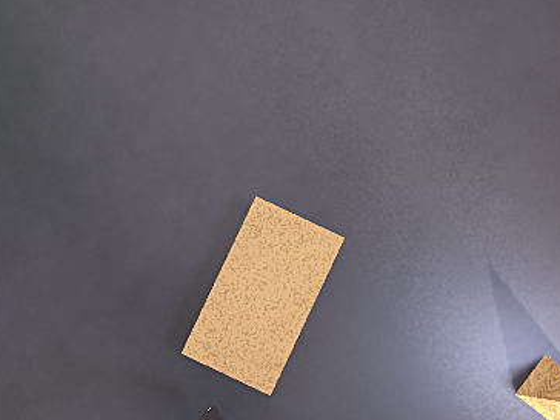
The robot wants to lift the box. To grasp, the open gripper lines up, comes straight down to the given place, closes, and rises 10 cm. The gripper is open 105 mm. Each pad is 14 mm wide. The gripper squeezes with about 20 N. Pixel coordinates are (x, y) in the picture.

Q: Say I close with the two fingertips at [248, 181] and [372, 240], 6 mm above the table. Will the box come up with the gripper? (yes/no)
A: no
